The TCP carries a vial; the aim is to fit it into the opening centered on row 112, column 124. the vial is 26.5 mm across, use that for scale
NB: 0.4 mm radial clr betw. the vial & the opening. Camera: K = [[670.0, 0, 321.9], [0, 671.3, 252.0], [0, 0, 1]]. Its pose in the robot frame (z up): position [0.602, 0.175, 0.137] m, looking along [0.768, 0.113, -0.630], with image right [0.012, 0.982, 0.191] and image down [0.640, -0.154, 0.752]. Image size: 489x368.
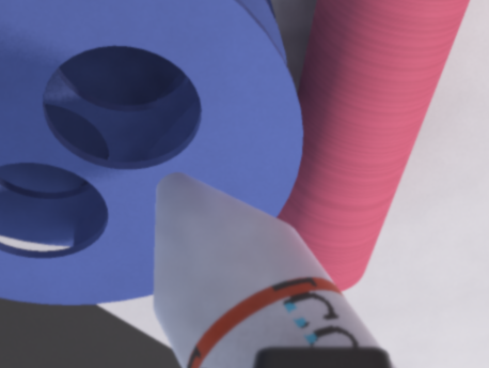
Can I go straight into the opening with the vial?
No. Tilt the vial's back end 19.8° left, pivoting on its tip. Shift the vial 8.0 mm left and 8.3 mm towards the camera. Then push it straight in.
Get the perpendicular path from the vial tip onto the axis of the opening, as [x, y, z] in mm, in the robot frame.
[-9.5, -6.4, 0.0]
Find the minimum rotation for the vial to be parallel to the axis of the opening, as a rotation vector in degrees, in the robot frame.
[20, -3, 0]
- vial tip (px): (173, 186)
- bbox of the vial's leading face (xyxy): [155, 172, 190, 200]
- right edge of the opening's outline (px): (201, 113)
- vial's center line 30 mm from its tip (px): (247, 306)
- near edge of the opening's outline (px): (119, 45)
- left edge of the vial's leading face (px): (155, 191)
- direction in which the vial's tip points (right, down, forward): [-0.51, -0.68, 0.52]
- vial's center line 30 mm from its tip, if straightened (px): (183, 321)
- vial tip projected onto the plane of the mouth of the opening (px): (170, 148)
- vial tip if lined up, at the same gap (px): (125, 151)
